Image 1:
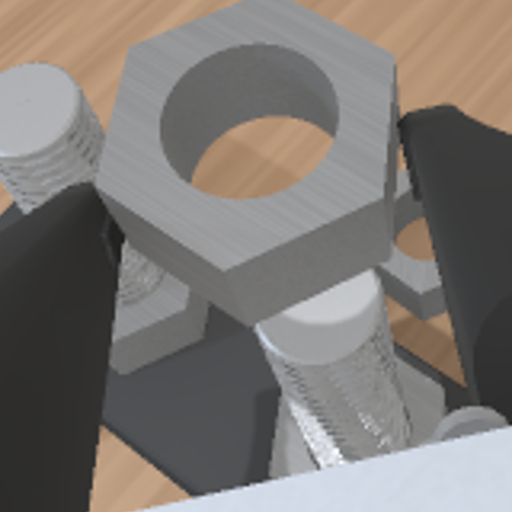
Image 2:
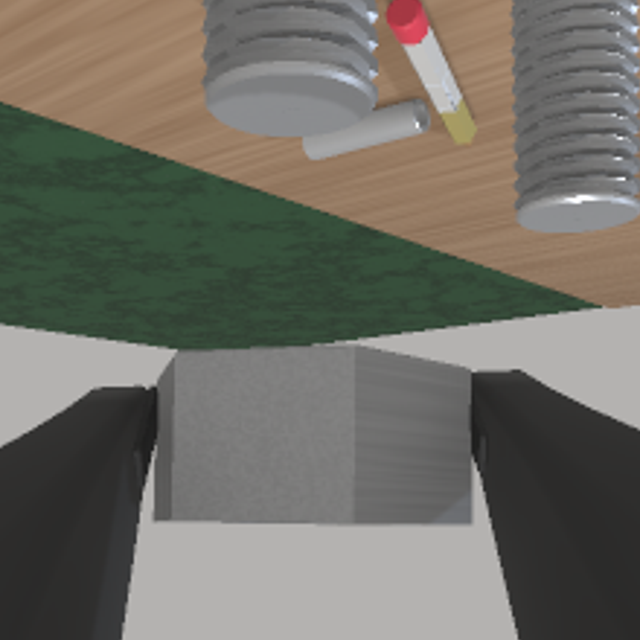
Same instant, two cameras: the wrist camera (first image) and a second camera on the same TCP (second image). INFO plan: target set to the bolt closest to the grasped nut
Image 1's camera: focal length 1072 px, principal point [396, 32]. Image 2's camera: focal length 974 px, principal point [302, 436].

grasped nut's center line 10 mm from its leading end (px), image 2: [306, 460]
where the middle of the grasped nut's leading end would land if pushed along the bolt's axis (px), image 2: [305, 118]
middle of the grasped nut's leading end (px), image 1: [270, 186]
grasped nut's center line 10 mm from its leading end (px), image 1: [258, 147]

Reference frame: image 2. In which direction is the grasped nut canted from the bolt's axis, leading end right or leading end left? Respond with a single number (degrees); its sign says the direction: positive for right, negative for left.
1

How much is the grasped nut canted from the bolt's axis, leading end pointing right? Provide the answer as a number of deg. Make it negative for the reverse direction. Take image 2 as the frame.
1

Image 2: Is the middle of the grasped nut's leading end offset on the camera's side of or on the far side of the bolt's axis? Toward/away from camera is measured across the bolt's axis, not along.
far side
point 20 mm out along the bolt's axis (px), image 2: [291, 284]

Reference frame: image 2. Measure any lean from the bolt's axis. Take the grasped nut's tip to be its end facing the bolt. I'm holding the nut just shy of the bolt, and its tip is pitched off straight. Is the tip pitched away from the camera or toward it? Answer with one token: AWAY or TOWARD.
AWAY

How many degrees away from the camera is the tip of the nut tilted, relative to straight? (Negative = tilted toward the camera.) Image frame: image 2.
2°
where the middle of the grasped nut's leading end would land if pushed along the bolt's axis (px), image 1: [302, 283]
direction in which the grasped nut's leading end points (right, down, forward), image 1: [0.04, 0.58, 0.82]
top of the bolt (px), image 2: [290, 107]

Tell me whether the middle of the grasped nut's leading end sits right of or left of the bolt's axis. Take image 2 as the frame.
right

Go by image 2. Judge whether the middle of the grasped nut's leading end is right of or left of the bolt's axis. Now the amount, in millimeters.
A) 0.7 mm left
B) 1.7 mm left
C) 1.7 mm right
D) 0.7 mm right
C
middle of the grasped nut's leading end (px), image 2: [307, 373]
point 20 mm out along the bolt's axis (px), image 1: [297, 238]
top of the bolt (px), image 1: [316, 299]
